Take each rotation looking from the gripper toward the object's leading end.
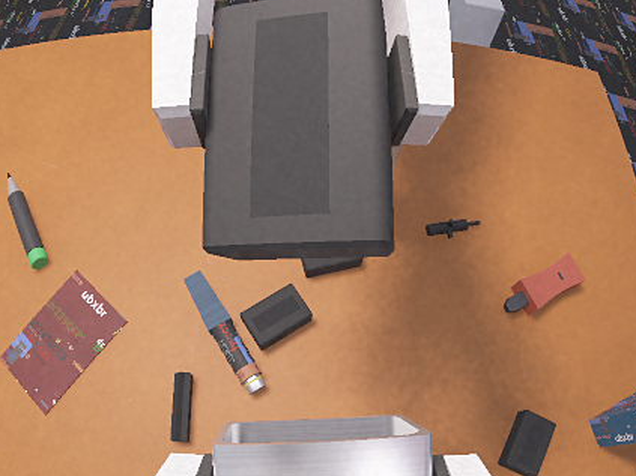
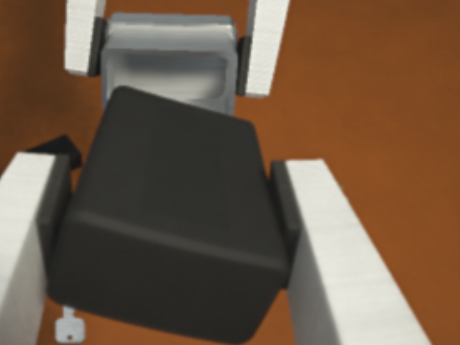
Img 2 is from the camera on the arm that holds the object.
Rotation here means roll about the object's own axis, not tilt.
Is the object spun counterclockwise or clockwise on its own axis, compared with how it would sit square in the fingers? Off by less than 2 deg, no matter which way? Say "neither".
Clockwise
